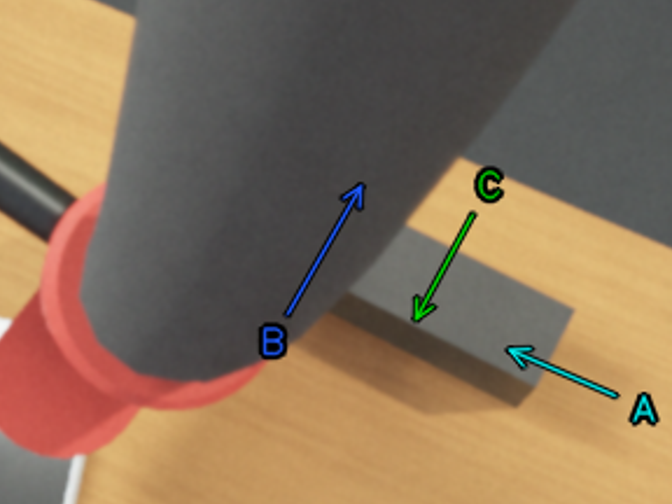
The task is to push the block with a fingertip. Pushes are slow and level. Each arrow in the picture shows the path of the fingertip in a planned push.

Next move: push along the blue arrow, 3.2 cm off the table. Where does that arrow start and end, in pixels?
From (287, 314) to (360, 186)

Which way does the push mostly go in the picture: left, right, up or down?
up

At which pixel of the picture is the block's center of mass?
(432, 305)

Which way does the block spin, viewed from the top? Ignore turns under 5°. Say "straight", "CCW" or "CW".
CW
